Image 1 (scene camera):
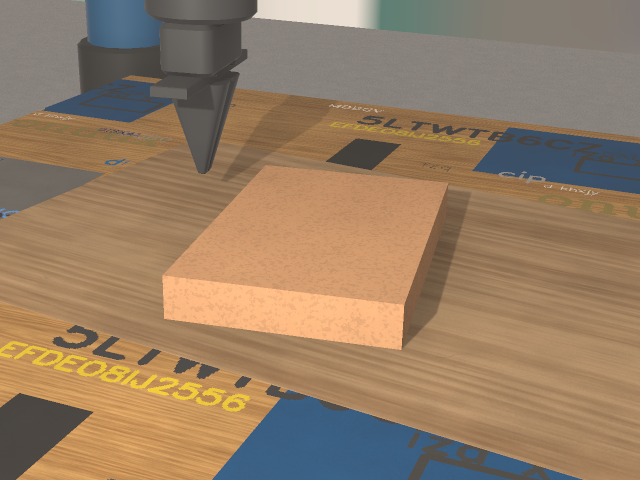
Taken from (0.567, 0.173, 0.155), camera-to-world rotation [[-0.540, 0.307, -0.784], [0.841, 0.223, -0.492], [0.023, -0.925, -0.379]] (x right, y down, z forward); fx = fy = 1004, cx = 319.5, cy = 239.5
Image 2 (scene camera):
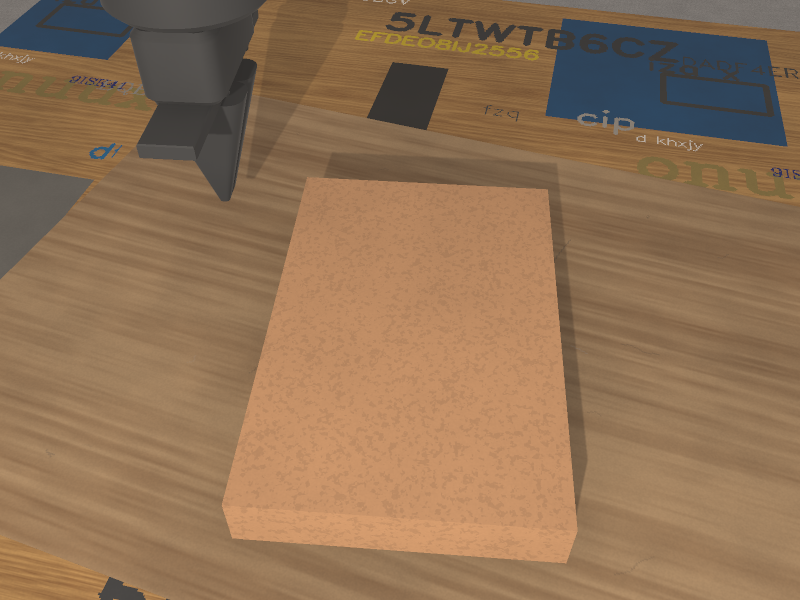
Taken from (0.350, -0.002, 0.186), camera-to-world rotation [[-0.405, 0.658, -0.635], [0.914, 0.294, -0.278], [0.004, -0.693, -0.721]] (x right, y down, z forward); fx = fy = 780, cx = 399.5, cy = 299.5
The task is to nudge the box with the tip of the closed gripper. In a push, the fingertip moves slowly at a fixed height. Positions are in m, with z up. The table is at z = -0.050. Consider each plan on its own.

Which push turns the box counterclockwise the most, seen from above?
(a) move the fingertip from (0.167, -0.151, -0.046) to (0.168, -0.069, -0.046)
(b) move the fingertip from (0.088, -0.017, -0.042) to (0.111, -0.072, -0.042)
(b)

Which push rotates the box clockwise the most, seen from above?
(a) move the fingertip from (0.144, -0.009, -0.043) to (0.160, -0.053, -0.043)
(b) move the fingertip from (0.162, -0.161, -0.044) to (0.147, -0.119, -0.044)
(b)

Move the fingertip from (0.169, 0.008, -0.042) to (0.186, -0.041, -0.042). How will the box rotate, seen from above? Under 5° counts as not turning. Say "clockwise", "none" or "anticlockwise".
clockwise

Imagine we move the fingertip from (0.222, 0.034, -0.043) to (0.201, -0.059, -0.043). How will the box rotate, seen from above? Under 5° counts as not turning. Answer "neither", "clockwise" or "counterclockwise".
clockwise

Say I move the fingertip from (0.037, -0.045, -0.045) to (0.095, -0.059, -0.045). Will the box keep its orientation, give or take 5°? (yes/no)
yes

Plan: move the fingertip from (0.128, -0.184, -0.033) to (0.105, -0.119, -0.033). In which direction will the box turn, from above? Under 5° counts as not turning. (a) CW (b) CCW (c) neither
a

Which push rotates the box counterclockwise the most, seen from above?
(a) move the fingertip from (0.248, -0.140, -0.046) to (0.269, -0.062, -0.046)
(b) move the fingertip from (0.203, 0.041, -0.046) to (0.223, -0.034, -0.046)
(a)

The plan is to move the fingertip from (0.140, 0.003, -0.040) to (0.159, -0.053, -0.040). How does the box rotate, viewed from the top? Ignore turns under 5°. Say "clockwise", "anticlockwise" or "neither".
neither

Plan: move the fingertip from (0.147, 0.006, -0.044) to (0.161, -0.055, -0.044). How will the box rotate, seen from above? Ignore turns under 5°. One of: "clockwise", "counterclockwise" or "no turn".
no turn

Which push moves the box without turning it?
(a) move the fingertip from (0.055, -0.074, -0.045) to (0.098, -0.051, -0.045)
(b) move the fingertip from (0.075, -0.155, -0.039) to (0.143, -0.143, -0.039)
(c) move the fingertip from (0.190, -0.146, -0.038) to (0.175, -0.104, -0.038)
(c)

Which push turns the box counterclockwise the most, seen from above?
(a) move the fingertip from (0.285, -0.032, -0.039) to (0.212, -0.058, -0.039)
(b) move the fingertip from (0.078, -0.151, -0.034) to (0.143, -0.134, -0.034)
(b)
